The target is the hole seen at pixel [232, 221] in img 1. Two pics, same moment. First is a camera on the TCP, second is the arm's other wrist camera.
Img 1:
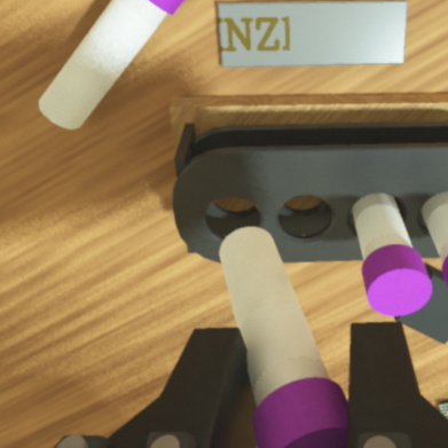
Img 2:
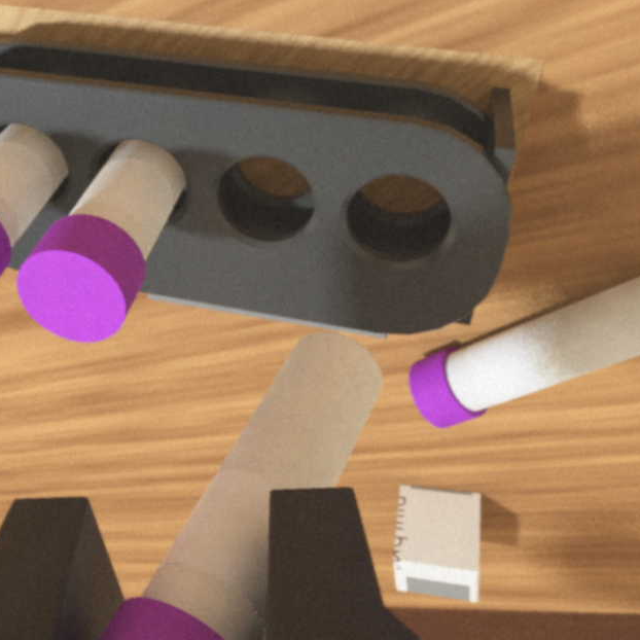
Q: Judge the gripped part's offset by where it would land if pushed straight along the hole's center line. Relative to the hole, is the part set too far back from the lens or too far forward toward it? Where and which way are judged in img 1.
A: Too far forward toward the lens, 11.0 mm.
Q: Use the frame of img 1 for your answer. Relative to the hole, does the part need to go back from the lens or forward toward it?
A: Back from the lens, 11.0 mm.
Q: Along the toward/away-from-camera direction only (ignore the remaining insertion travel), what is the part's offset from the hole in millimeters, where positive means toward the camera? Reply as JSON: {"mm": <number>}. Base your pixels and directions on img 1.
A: {"mm": 11.0}
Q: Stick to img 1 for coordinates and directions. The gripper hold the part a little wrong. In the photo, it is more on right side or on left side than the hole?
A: Right side
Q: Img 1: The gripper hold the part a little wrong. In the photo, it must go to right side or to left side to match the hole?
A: Left side
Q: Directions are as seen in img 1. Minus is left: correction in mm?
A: -4.3 mm
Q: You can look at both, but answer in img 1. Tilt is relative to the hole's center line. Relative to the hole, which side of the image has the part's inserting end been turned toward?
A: Left
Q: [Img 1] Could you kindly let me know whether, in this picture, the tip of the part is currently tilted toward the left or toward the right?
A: The tip is tilted toward the left.
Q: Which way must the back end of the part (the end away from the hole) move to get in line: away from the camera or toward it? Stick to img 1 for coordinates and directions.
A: Away from the camera
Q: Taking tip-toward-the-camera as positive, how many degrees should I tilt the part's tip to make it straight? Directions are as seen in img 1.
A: 4 degrees
